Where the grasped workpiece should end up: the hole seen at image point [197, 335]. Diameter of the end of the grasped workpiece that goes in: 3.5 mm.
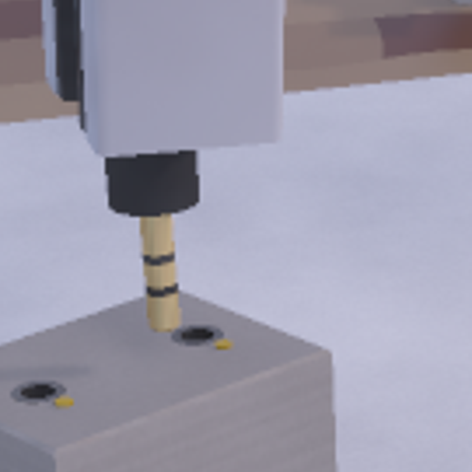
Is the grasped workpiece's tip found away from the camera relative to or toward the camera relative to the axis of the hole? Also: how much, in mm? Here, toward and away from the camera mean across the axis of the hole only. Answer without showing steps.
8.4 mm toward
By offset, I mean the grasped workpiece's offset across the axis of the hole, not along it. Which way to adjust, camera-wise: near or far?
Far.
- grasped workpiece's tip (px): (164, 328)
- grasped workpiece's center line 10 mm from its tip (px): (157, 239)
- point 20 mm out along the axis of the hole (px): (185, 160)
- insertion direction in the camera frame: [0.05, 0.84, 0.55]
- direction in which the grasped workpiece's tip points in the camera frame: [0.06, 0.85, 0.52]
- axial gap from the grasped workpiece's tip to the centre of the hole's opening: 4.4 mm
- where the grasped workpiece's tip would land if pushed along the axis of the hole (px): (167, 366)
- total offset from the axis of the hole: 9.1 mm
